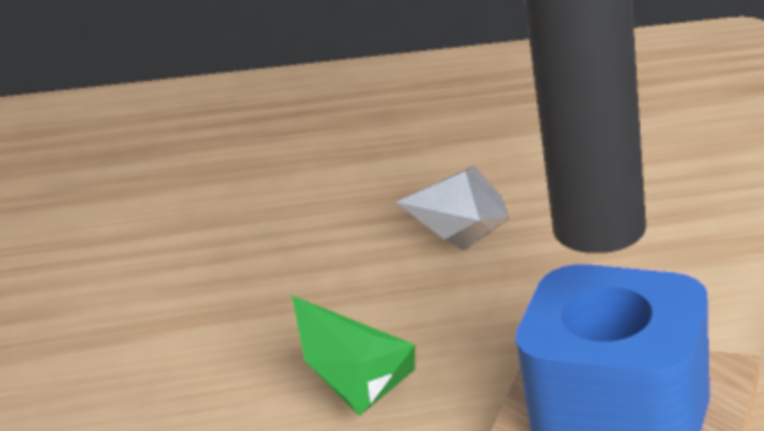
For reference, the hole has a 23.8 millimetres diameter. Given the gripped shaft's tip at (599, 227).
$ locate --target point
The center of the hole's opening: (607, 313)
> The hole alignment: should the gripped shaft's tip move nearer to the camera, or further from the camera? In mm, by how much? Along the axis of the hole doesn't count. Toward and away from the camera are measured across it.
0.1 mm further
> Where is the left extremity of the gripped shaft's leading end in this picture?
(552, 230)
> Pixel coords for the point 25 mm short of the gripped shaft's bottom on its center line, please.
(591, 134)
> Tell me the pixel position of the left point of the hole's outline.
(561, 317)
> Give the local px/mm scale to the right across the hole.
3.8
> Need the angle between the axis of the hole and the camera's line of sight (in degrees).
53.7
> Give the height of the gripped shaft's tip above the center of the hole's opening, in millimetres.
26.4
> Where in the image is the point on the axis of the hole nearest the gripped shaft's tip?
(599, 227)
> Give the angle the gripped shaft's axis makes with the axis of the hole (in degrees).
0.1
